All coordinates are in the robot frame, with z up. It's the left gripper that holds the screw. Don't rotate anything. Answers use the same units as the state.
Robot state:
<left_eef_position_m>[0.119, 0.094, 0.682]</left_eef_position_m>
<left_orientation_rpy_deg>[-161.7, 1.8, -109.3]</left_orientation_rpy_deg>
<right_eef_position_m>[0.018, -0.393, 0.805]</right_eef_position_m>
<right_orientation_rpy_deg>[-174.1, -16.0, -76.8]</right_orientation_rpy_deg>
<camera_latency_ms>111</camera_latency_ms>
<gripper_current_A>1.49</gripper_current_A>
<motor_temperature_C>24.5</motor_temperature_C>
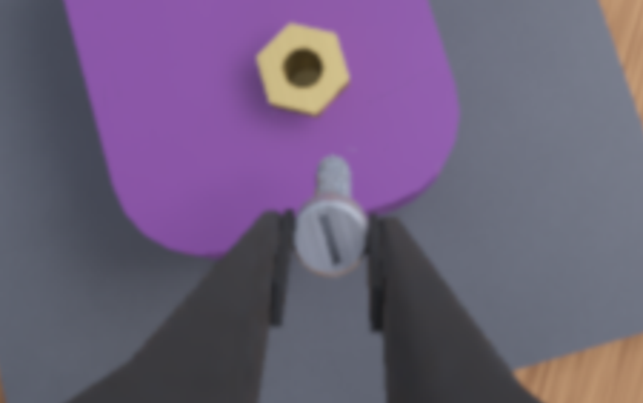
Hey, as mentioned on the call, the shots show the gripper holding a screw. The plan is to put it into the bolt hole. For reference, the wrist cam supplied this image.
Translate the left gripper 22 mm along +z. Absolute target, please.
[0.119, 0.094, 0.704]
